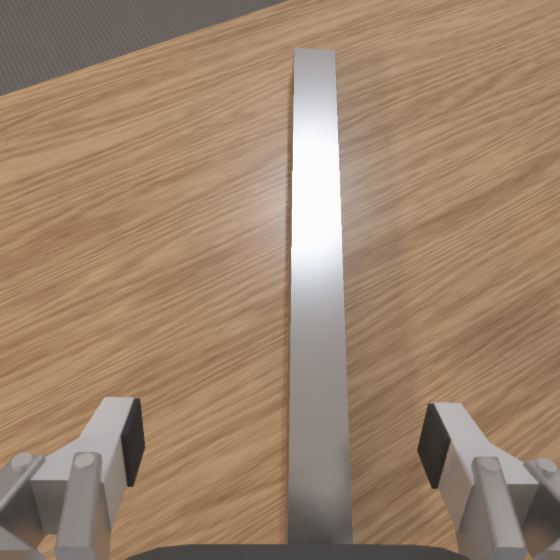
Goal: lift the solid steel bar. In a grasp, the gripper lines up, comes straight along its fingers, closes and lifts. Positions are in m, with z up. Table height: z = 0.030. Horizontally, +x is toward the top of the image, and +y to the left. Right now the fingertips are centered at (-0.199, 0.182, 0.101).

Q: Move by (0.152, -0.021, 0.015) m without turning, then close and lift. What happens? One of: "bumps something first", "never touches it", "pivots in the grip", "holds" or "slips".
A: never touches it

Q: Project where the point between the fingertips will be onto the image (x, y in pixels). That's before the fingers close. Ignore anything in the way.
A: (334, 44)

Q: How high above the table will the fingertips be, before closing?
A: 0.086 m
